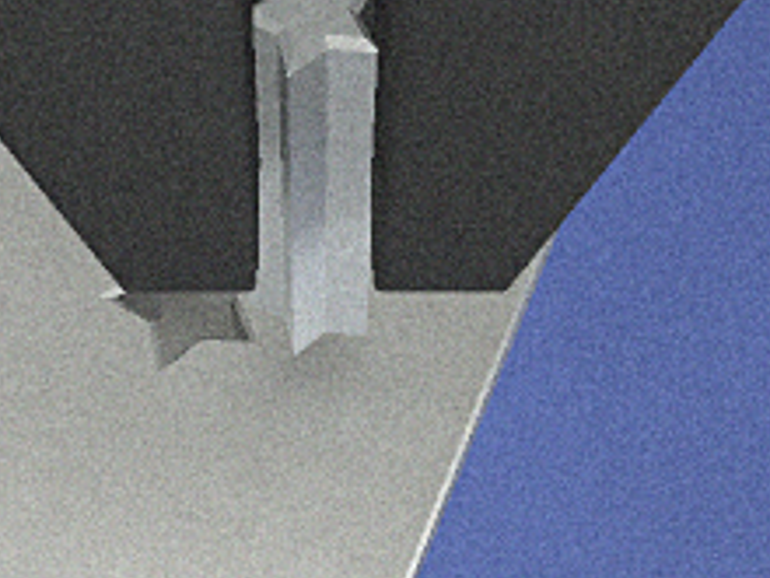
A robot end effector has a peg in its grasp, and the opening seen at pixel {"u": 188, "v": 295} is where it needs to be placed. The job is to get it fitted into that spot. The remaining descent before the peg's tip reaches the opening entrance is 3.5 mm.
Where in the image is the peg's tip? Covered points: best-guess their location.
(314, 306)
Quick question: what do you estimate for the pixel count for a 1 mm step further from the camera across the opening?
14.3
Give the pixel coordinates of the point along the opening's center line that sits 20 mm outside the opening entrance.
(167, 142)
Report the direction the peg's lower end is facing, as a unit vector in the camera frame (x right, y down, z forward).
[0.00, 0.45, 0.89]
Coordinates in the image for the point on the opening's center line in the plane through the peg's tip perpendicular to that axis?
(185, 272)
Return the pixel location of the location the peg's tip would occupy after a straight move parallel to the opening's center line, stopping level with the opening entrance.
(313, 329)
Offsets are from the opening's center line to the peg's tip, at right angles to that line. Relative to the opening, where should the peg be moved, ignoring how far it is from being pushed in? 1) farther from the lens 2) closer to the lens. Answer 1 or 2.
1
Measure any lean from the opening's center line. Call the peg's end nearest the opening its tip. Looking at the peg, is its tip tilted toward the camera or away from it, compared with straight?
toward
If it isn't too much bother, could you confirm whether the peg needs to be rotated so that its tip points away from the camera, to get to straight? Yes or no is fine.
Yes
